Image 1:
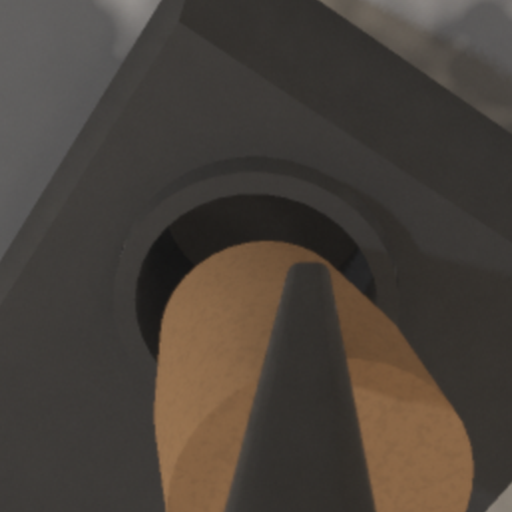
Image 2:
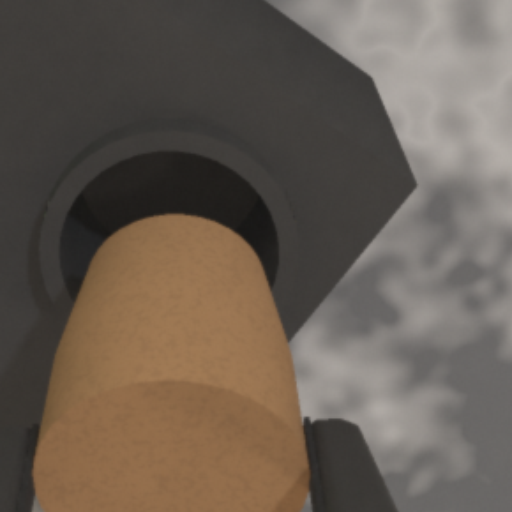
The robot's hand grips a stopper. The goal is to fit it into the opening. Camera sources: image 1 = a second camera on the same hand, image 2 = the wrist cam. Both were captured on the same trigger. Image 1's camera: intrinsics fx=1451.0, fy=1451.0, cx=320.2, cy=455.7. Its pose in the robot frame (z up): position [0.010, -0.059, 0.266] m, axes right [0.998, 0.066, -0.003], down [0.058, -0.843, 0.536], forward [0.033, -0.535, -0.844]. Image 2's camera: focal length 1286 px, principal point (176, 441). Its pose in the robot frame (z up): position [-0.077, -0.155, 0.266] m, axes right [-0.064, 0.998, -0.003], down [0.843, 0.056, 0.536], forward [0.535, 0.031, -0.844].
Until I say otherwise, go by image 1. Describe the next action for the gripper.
Tilt the stopper's tail end 12.6° left, pivoting on its leading end. Shift the stopper 0.7 mm left and 1.2 mm away from the camera. Then guide it straight in.
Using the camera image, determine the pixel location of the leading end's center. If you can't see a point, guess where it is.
(259, 332)
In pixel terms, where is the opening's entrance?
(256, 307)
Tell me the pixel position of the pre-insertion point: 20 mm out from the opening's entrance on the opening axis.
(250, 376)
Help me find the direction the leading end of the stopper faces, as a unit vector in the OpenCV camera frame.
[-0.21, -0.53, 0.82]
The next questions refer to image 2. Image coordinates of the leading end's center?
(176, 289)
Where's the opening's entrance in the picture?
(169, 257)
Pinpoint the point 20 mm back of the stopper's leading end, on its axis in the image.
(173, 378)
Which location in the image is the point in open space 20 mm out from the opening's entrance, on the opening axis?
(168, 315)
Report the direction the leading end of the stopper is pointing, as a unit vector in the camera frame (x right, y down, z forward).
[0.02, -0.71, 0.71]
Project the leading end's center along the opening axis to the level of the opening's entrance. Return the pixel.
(176, 262)
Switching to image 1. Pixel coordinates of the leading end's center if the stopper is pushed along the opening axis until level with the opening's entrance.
(262, 300)
